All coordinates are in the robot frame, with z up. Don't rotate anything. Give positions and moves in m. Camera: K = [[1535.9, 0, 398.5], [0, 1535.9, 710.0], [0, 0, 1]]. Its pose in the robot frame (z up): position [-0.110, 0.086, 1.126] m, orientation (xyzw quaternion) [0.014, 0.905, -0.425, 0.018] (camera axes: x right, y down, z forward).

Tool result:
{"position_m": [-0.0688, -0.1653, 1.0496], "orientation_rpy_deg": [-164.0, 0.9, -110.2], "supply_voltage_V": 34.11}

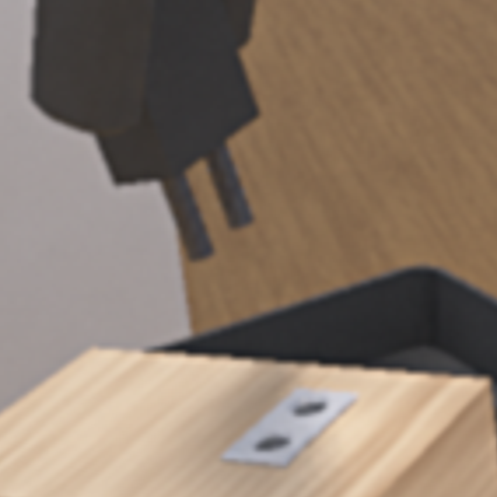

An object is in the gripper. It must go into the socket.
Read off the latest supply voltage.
34.11 V

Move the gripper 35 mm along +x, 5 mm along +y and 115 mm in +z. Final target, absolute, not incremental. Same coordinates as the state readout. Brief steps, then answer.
Now at [-0.0688, -0.1653, 1.0496]
Move by [0.0350, 0.0050, 0.1150]
x: -0.0688 + 0.0350 = -0.0338
y: -0.1653 + 0.0050 = -0.1603
z: 1.0496 + 0.1150 = 1.1646
Final answer: [-0.0338, -0.1603, 1.1646]
